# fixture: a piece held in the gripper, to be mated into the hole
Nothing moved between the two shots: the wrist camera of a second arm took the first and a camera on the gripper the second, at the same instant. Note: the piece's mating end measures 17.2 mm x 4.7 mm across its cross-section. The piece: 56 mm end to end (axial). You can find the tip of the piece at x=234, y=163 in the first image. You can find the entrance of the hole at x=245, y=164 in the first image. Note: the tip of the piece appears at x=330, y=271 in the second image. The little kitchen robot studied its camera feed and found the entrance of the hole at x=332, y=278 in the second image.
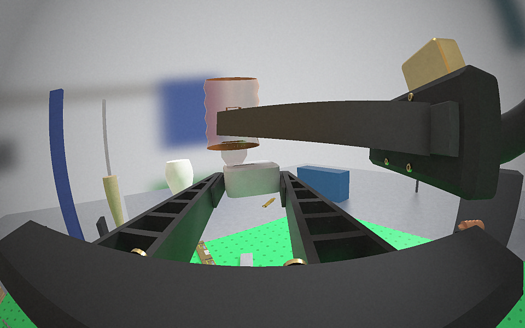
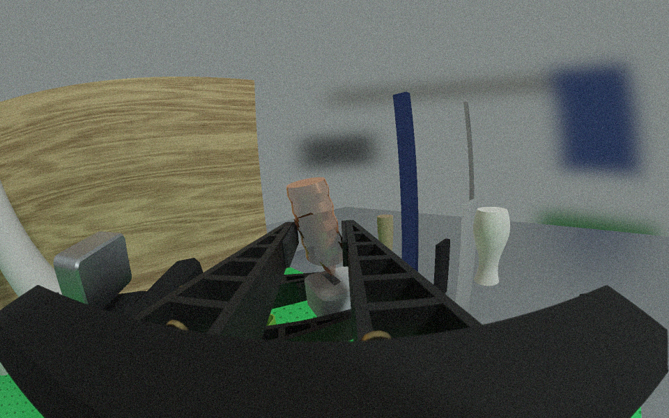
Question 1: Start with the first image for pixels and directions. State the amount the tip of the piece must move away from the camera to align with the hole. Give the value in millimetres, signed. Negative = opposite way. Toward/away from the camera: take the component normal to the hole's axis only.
-1.2
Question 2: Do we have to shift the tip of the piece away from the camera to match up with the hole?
no
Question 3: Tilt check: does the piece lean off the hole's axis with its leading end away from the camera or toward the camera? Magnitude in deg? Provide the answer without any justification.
11° away
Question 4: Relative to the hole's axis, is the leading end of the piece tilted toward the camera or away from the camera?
away
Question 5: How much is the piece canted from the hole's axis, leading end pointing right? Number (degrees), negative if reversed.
-2
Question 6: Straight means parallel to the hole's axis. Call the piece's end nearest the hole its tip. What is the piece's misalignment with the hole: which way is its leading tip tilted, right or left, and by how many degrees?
Left, 2 degrees
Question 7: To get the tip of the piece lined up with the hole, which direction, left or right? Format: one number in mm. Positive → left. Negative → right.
-7.3
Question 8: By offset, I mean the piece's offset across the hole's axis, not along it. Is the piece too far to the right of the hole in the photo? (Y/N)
N
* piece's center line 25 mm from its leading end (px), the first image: x=232, y=126
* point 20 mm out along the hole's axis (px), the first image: x=243, y=134
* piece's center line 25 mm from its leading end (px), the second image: x=319, y=234
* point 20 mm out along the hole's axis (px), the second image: x=329, y=246
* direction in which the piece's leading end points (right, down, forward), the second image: [0.24, 0.94, 0.26]
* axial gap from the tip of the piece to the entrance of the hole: 1.1 mm
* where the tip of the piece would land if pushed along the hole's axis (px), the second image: x=330, y=273
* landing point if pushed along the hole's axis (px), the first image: x=234, y=165
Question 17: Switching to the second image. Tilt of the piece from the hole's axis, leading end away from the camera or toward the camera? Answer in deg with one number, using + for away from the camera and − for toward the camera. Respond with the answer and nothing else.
5
